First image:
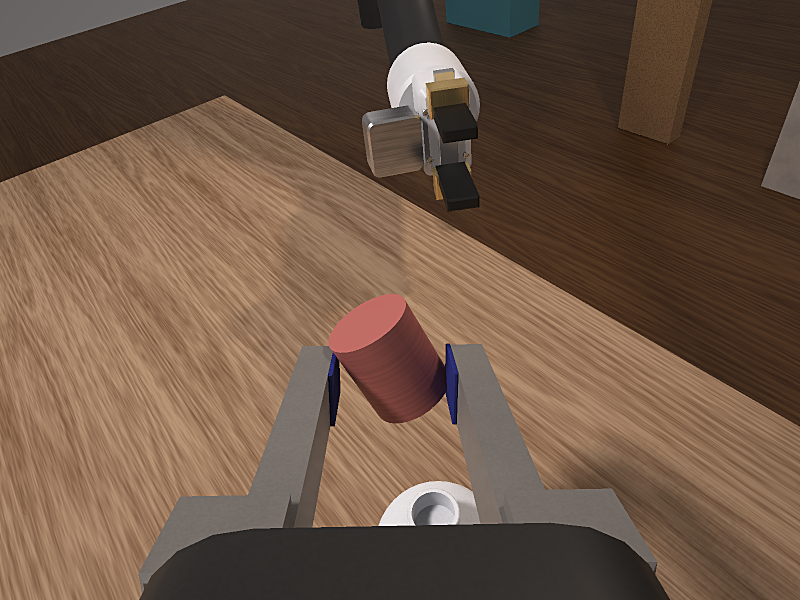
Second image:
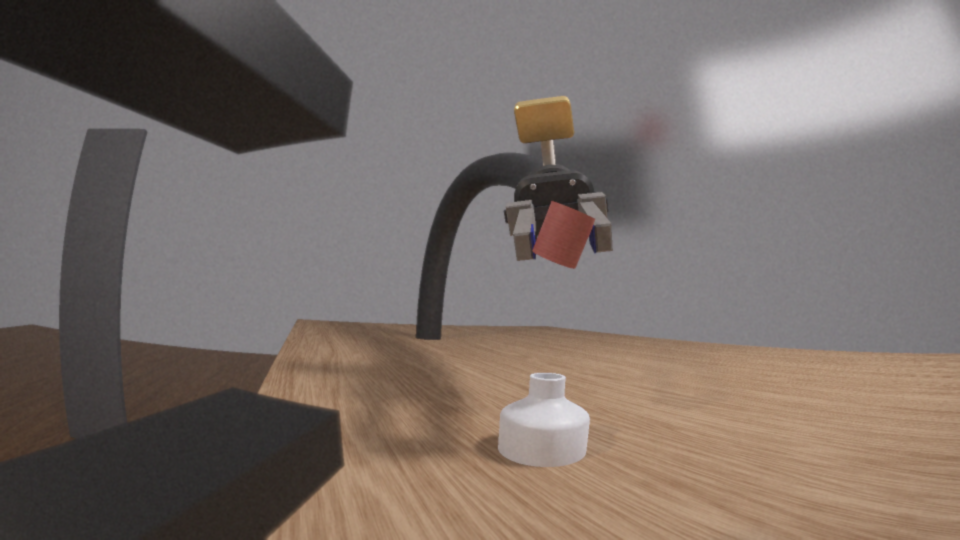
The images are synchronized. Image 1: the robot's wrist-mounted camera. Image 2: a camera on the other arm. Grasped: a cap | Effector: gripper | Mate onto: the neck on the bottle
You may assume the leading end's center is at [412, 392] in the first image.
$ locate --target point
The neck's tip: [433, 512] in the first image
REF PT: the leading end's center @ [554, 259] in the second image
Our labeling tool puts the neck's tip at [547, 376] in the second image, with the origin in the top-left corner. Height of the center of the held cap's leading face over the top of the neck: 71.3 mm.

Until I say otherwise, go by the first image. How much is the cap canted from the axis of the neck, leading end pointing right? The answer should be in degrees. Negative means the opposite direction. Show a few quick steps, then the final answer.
Leading end at [412, 392]
30 mm back along its center line: [369, 326]
If it were straight, that would be at [402, 331]
The difference has a component of 32.5 px left
At about 3.22 px/mm, that's 32.5 / 3.22 = 10.1 mm
Its tail end leans asin(10.1 / 30) = 20° that way, so its leading end points right
=> 20
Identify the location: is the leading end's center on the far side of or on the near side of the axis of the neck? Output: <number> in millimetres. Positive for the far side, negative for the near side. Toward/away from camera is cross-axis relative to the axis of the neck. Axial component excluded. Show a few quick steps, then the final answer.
The first image: leading end at [412, 392], neck at [433, 512]
The second image: leading end at [554, 259], neck at [547, 376]
Let g be the gap along the axis, d the offset away from the first image's camera, and s the offset to the right in the first image
s ≈ 0.0 mm
In the first image it looks 38.6 mm out along the axis: 0.44 g + 0.9 d = 38.6
In the second image it looks 68.5 mm out along the axis: 0.98 g - 0.19 d - 0.01 s = 68.5
Solving: g = 71.4 mm, d = 8.0 mm
=> 8.0
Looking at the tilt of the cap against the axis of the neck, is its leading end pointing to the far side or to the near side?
Near side
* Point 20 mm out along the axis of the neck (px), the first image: [429, 488]
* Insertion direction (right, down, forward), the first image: [0.12, 0.73, 0.68]
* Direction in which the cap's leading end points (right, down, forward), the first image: [0.47, 0.77, 0.44]
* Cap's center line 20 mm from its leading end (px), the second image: [566, 228]
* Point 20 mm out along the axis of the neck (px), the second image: [549, 344]
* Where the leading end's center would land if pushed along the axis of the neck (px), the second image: [548, 378]
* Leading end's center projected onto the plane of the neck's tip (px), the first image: [430, 494]
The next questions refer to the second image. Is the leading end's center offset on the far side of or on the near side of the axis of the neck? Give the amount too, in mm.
7.8 mm to the near side
